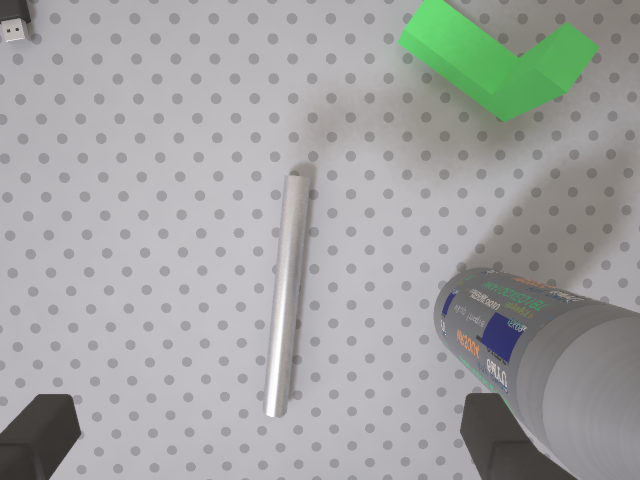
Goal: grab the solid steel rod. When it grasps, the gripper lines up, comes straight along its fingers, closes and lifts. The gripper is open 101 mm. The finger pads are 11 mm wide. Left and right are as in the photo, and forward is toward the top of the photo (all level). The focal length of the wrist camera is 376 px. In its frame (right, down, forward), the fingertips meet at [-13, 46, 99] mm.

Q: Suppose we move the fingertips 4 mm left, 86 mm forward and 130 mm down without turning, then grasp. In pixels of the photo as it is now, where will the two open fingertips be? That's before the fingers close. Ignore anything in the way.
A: [201, 155] and [372, 157]

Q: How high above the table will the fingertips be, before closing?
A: 22 mm

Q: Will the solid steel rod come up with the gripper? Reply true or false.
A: false
